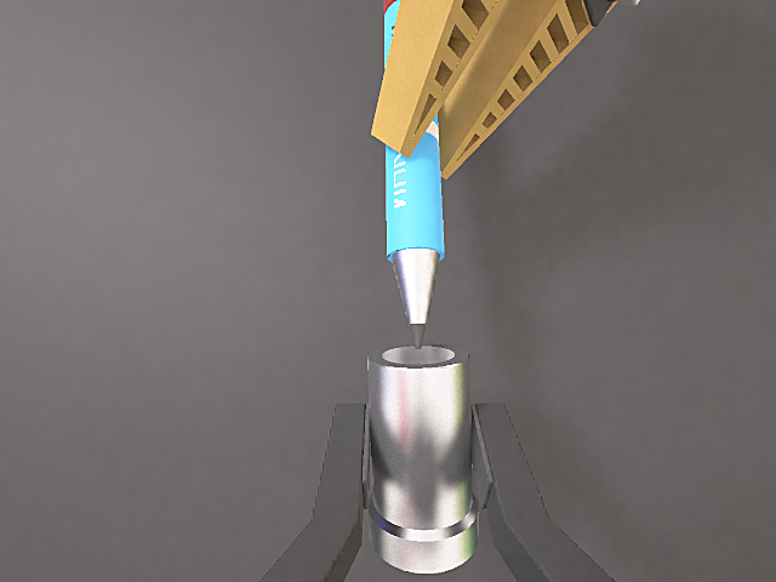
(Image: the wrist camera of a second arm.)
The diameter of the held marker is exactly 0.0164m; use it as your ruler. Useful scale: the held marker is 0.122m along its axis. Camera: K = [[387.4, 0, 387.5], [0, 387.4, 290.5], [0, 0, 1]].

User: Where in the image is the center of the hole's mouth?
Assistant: (418,354)
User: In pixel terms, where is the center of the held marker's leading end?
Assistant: (418,348)
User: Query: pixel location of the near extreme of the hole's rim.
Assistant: (418,364)
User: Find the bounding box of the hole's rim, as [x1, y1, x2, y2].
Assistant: [381, 346, 454, 364]
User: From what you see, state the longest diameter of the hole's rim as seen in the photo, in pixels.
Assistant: 73
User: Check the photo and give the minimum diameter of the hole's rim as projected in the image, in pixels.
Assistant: 18
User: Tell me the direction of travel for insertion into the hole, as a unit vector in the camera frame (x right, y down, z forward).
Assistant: [0.04, 1.00, 0.08]
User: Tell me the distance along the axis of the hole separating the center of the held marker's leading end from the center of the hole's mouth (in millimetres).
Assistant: 2
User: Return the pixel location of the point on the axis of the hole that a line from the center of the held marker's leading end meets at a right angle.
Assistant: (417,348)
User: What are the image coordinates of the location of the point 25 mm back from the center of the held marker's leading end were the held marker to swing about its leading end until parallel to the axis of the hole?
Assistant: (415,254)
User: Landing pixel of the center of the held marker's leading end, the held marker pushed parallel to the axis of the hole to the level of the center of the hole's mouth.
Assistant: (418,353)
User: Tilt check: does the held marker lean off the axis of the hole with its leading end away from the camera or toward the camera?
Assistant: toward
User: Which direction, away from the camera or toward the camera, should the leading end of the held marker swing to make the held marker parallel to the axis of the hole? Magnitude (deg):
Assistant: 19° away
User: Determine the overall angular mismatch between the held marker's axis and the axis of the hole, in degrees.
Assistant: 19
